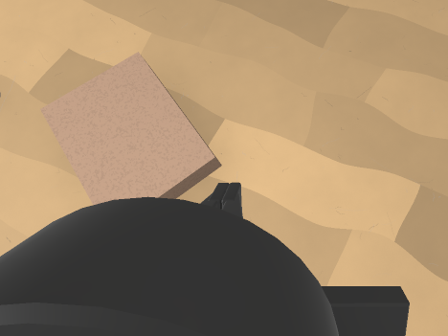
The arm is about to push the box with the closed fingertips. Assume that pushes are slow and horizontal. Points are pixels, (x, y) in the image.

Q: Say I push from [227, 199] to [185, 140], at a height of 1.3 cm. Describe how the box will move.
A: It slides, and turns counterclockwise by about 15° (seen from above).
